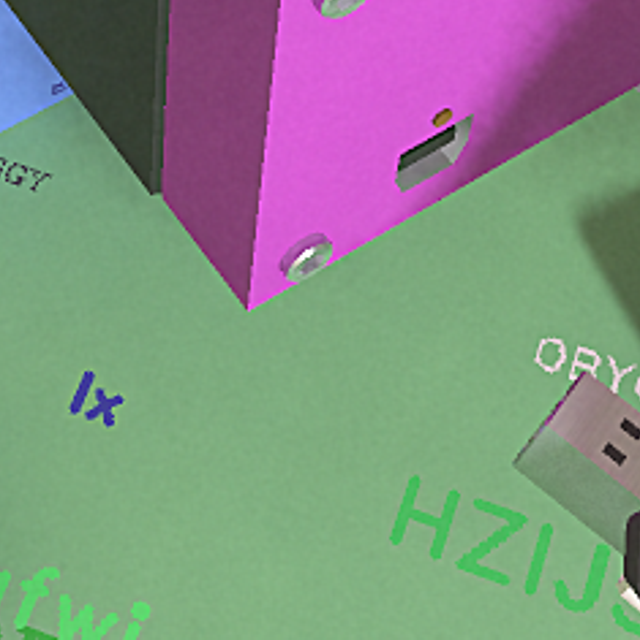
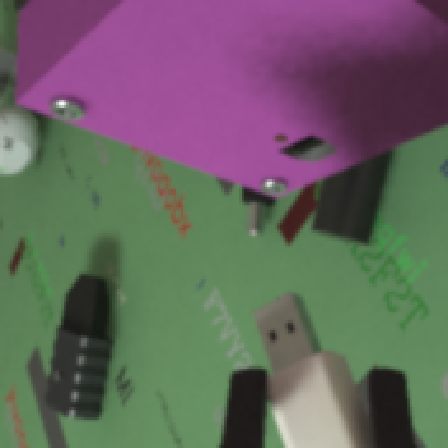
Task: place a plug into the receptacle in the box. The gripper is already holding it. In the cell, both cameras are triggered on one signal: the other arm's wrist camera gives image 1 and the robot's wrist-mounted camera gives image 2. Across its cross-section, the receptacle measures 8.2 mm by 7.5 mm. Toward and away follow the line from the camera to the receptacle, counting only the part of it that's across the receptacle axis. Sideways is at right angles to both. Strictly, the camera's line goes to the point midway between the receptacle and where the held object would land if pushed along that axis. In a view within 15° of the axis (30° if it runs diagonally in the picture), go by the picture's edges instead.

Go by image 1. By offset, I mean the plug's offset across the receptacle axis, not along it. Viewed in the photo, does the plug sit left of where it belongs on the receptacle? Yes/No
Yes
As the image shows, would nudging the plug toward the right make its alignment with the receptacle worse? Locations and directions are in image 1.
No
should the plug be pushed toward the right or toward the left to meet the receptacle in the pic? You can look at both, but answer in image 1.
toward the right
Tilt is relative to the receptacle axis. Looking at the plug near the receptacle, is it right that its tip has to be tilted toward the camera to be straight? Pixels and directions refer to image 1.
No
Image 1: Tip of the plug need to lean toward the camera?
No
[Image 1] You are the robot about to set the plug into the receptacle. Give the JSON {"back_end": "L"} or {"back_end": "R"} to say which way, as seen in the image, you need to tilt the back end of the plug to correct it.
{"back_end": "L"}
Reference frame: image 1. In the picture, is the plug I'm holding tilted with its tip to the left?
Yes
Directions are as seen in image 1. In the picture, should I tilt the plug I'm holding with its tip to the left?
No
